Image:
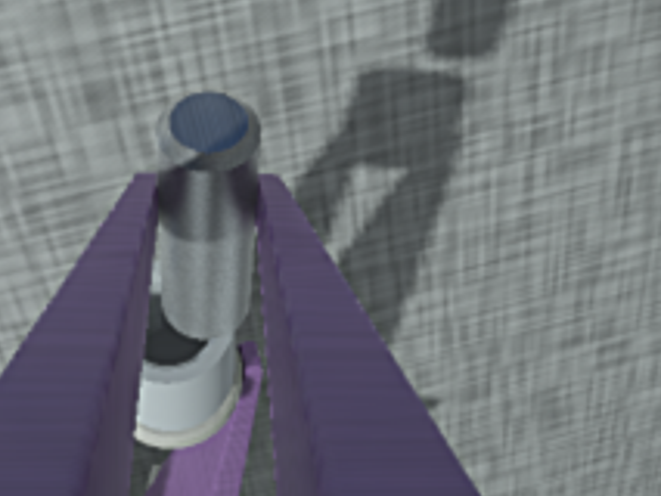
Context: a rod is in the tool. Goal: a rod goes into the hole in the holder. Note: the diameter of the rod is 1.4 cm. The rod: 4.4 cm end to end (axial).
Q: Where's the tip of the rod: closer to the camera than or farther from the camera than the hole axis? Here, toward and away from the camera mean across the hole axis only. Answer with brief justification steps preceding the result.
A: Tip at (205, 304), hole at (168, 319)
Gap along the axis ≈ 8.4 mm
Pushed straight in, it lands at (206, 328)
Its miss has a component of 12.4 px closer to the camera
Scale that way ≈ 5.74 px/mm
Offset = 12.4 / 5.74 = 2.2 mm
So: Closer
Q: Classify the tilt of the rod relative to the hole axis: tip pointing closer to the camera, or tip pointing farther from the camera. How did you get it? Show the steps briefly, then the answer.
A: If it were straight, the rod would be seen about 27° from end-on
It's seen about 31° from end-on
Its tail end leans 31 - 27 = 4° farther from the camera, so its tip points closer to the camera
So: Closer
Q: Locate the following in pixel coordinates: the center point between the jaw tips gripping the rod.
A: (207, 188)
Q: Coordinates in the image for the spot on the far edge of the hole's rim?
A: (166, 277)
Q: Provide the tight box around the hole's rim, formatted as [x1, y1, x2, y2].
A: [123, 277, 213, 363]
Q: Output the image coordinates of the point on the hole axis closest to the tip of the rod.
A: (166, 294)
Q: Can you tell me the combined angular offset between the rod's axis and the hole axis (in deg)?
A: 5 degrees
